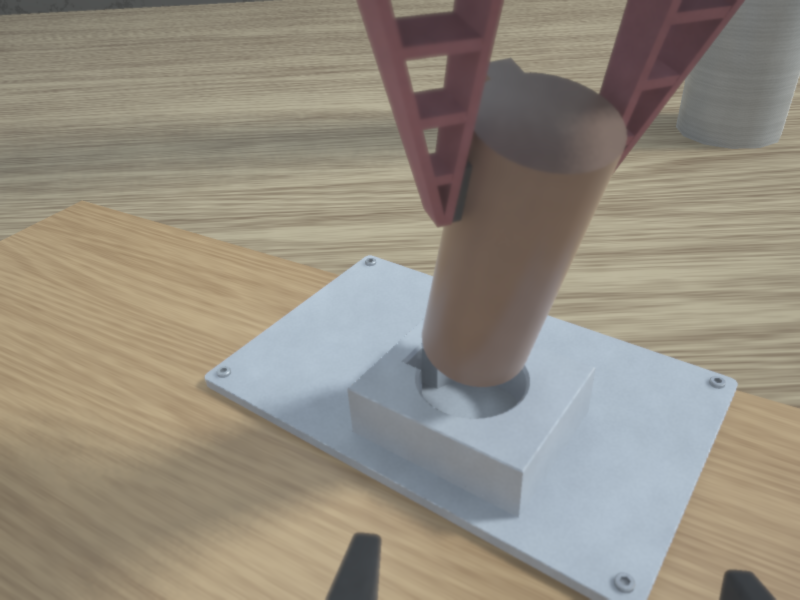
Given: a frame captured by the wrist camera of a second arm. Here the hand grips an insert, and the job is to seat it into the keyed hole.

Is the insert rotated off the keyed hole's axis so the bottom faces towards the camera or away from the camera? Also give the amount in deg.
Away, 17 deg
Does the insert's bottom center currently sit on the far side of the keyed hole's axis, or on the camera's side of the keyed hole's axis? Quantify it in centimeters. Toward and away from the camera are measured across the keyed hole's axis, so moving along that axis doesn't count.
Far side, 0.15 cm
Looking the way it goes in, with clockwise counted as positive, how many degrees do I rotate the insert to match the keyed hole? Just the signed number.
-29
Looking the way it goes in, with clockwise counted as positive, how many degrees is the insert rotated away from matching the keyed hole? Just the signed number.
+29
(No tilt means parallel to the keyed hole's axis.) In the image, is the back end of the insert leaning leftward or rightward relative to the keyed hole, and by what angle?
Rightward, 10°
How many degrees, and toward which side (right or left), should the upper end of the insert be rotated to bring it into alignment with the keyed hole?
10° to the left
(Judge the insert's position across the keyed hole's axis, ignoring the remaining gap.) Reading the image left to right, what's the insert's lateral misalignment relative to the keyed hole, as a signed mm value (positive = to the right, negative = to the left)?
+0.7 mm
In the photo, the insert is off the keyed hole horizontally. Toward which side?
The right side
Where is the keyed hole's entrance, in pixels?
(472, 377)
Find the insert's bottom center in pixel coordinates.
(475, 339)
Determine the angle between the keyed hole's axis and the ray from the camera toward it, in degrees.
48 deg
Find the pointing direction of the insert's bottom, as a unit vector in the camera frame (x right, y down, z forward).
[-0.09, 0.60, 0.79]
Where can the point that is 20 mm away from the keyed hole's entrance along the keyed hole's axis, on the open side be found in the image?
(473, 322)
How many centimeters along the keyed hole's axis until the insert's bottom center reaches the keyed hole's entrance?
1.29 cm
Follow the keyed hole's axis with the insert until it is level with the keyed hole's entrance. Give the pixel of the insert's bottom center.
(474, 373)
